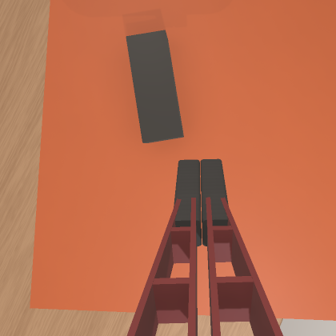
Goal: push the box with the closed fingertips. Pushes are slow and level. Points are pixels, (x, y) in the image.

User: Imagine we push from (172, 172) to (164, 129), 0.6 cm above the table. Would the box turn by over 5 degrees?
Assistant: No
